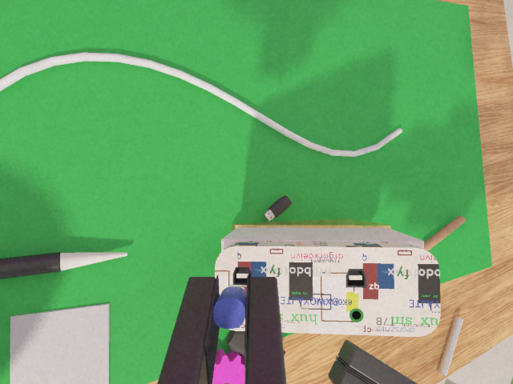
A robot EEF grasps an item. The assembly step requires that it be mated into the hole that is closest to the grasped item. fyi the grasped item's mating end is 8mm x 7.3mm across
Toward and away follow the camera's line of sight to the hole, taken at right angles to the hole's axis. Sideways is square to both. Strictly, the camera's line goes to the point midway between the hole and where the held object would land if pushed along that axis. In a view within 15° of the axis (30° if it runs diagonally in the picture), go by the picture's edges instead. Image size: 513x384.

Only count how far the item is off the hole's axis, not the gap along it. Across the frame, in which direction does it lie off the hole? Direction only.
right
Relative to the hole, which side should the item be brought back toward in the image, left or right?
Left
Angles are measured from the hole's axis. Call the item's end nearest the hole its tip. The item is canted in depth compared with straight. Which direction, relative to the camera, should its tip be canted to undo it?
Toward the camera
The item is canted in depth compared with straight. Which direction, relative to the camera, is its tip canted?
Away from the camera
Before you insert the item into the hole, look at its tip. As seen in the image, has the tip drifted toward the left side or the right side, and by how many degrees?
The left side, 2 degrees
